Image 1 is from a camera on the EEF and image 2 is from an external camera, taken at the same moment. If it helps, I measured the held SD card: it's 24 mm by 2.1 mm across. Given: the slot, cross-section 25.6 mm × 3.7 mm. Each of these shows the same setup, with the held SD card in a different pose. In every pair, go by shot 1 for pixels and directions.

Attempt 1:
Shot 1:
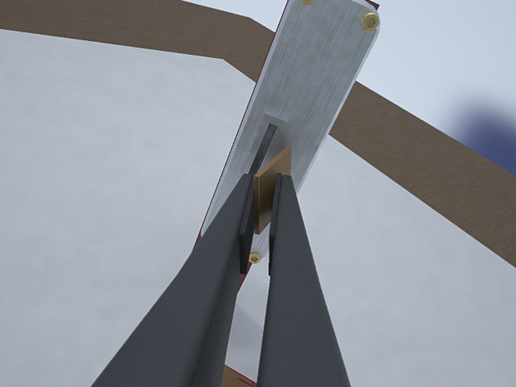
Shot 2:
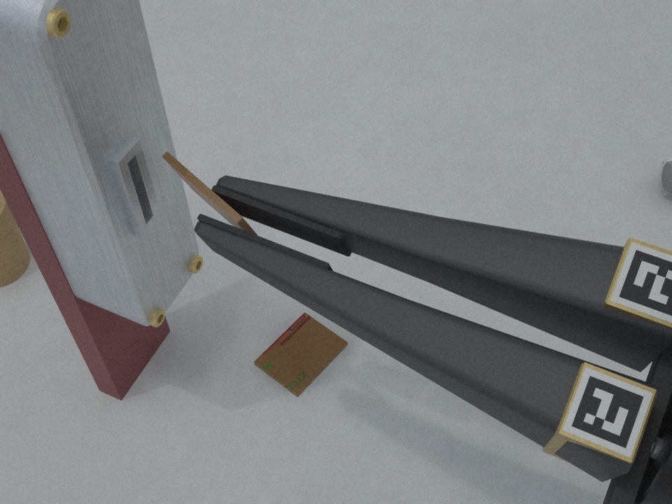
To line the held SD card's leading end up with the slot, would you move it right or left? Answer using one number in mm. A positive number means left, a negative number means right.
12
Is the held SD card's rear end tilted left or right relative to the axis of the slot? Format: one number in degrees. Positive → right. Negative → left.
-20
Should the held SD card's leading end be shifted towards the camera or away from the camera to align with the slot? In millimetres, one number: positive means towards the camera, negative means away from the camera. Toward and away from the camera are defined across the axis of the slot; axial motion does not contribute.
7
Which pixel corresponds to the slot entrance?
(262, 151)
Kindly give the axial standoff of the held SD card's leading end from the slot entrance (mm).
4 mm

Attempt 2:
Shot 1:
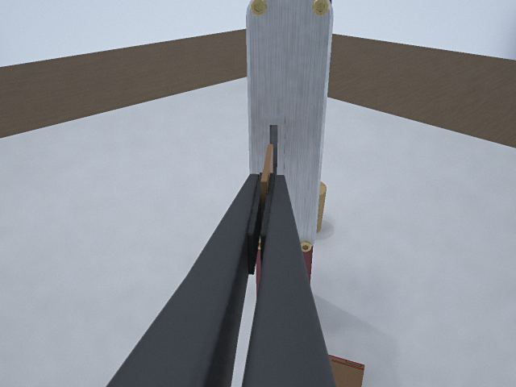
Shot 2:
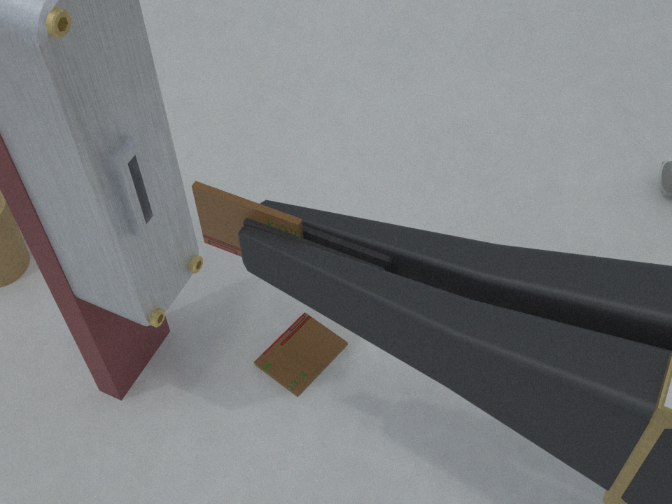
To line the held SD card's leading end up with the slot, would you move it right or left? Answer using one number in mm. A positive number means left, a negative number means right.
0
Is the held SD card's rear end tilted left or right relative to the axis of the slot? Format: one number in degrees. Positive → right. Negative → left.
0
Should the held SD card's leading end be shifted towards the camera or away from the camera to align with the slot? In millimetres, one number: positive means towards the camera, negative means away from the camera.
0
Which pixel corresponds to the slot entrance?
(273, 150)
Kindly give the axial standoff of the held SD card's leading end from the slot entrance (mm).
19 mm

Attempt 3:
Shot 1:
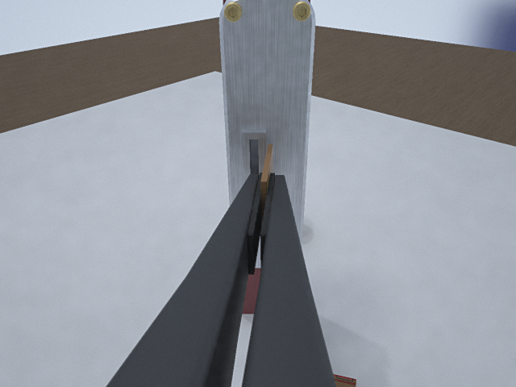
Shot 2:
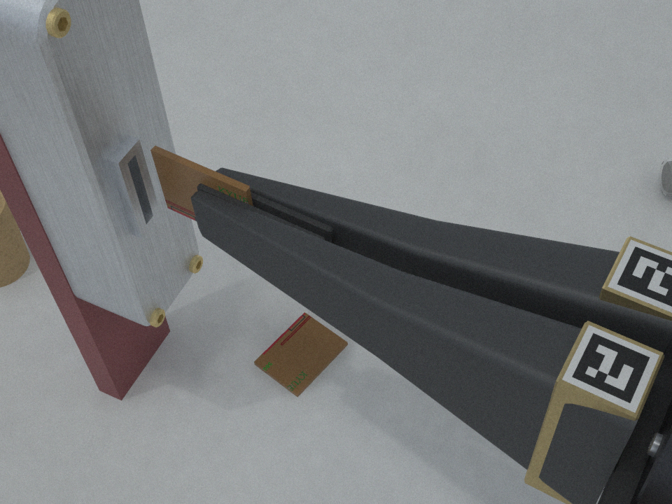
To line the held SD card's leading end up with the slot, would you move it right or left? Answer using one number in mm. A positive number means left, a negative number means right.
7
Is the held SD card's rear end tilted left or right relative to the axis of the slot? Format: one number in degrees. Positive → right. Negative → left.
-5
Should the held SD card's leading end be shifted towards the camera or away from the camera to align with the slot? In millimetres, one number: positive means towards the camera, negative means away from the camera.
0
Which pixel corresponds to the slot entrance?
(254, 166)
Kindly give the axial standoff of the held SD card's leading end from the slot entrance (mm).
2 mm

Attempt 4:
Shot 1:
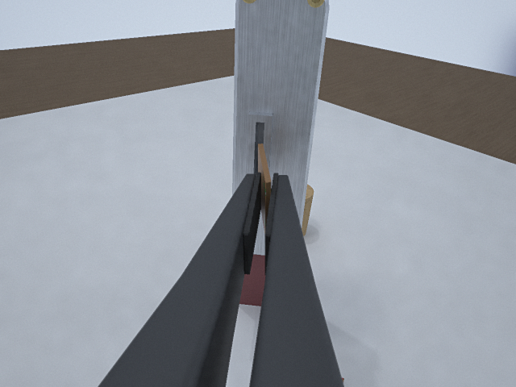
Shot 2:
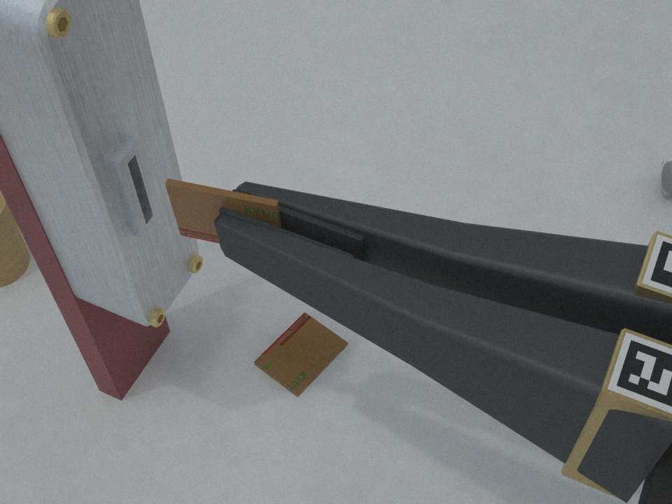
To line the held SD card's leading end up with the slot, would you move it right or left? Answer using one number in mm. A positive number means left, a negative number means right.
3
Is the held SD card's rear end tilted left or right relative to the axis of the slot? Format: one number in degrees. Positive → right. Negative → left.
10
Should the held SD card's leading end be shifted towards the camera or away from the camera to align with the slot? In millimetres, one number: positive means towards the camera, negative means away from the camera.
5
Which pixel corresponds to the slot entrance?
(258, 149)
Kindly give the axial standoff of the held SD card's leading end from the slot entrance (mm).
9 mm

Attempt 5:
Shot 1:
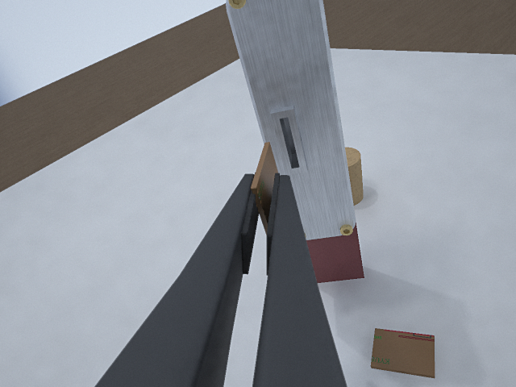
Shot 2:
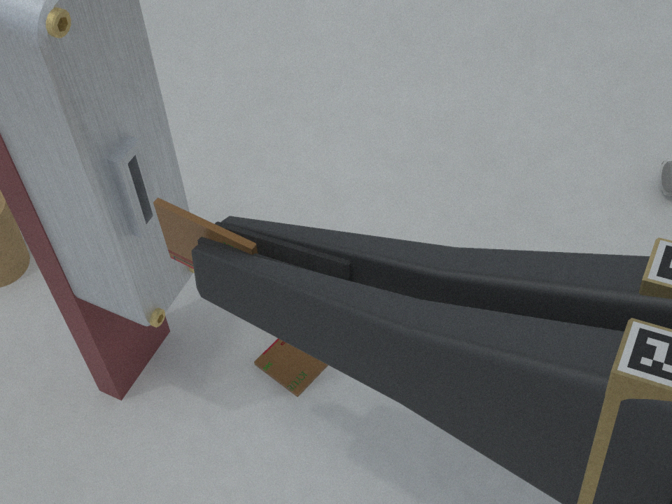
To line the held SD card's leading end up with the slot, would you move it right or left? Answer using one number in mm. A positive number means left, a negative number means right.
-6
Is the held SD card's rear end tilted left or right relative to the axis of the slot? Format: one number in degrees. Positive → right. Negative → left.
-6
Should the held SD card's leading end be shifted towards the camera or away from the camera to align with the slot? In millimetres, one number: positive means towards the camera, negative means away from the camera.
5
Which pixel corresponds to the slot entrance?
(289, 144)
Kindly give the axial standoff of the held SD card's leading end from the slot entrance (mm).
12 mm
